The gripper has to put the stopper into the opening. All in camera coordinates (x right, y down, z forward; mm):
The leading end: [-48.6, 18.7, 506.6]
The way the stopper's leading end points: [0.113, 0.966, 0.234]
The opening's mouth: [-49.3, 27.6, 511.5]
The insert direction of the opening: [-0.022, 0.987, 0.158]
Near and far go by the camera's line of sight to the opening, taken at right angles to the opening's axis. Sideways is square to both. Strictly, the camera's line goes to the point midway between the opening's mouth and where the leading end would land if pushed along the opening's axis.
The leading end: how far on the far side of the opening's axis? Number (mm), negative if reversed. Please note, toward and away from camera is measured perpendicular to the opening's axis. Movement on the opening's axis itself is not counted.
-3.5
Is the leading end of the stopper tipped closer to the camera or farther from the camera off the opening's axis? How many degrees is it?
3.8° farther
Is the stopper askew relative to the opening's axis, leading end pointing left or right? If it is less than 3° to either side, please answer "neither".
Right
